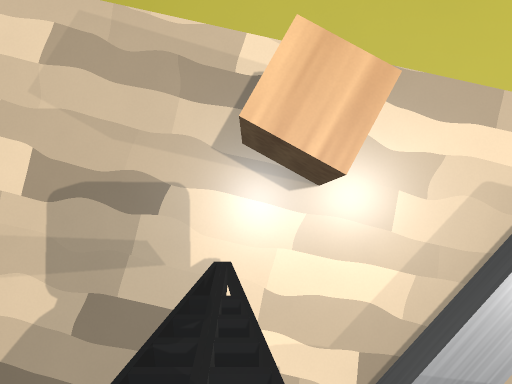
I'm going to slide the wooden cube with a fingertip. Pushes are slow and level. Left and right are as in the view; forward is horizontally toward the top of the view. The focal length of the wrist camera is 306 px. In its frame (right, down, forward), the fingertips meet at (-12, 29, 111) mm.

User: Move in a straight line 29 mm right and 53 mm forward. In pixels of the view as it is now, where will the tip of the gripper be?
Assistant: (299, 129)

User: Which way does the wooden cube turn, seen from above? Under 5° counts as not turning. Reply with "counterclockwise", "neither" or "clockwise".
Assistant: neither

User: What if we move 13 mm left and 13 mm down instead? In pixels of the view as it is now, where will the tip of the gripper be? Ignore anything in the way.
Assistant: (192, 265)

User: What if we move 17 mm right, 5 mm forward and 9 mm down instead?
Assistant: (267, 255)
